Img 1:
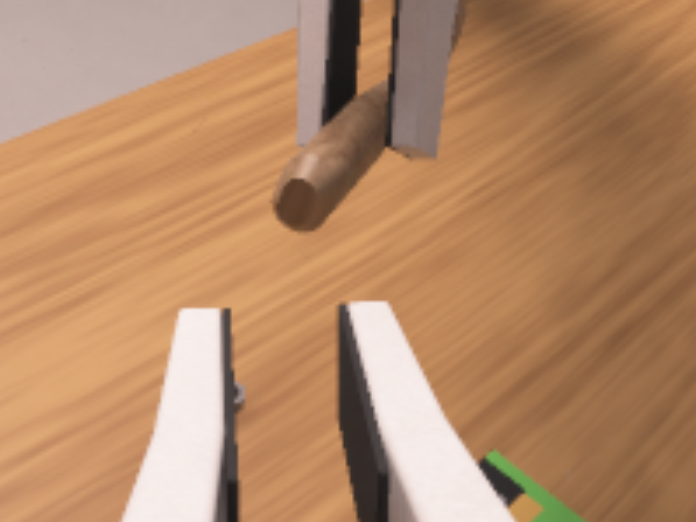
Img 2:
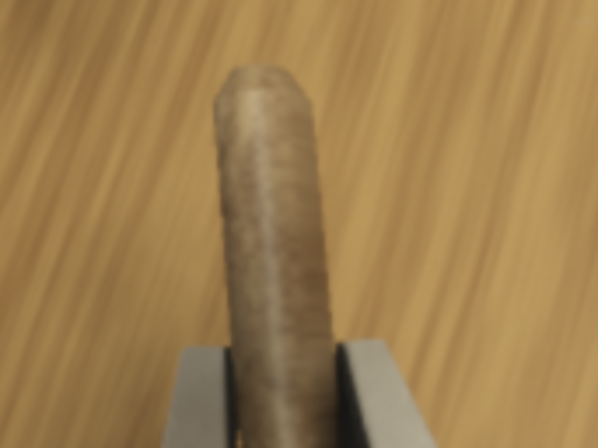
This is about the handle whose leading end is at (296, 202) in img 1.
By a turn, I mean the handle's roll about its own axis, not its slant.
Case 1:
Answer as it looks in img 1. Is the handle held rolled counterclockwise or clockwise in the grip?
clockwise

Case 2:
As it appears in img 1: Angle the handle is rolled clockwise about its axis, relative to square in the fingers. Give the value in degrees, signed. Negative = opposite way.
+28.5

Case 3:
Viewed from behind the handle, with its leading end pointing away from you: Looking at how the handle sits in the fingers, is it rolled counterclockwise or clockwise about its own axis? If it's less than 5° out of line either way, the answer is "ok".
counterclockwise

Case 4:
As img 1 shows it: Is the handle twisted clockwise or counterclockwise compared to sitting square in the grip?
clockwise
